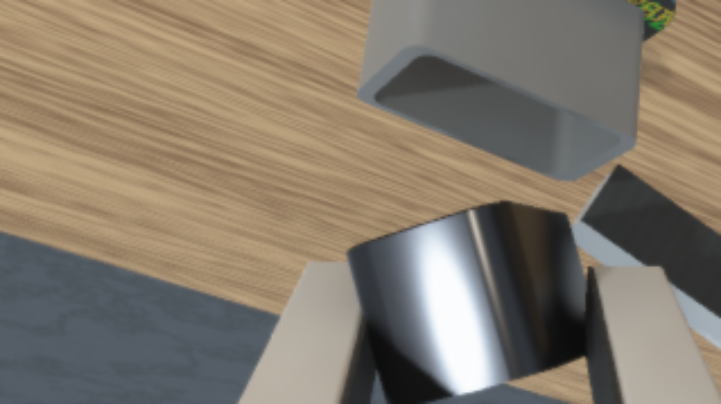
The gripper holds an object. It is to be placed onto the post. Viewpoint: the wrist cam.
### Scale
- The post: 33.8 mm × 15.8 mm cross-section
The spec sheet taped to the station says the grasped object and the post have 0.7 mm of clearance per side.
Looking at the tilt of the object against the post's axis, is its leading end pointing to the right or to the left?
left
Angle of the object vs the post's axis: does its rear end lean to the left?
no
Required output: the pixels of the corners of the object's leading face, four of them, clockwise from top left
(332, 251), (500, 197), (573, 213), (439, 254)
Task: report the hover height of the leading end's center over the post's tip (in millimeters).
13.0 mm
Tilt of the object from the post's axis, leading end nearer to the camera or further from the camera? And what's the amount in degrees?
nearer, 18.0°
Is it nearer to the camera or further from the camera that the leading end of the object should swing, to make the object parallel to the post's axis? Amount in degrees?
further, 18.0°
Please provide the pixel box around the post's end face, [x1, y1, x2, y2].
[350, 40, 644, 184]
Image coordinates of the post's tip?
(498, 119)
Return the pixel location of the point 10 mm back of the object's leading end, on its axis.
(486, 306)
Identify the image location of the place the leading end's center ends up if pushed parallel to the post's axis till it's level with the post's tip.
(476, 140)
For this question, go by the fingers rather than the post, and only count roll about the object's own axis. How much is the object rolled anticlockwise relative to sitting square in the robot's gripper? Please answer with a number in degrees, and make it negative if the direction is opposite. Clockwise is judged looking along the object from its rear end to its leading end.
16.8
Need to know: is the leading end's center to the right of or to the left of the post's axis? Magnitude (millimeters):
left, 2.5 mm
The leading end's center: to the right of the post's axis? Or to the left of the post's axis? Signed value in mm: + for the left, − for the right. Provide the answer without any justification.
2.5
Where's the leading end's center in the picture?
(465, 230)
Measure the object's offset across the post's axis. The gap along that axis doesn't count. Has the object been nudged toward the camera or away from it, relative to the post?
Away from it
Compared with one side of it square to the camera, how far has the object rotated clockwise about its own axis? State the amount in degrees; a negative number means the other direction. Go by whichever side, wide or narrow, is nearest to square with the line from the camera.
-15.9
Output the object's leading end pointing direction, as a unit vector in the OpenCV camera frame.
[-0.26, -0.96, 0.05]
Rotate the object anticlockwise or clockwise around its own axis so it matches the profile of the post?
anticlockwise
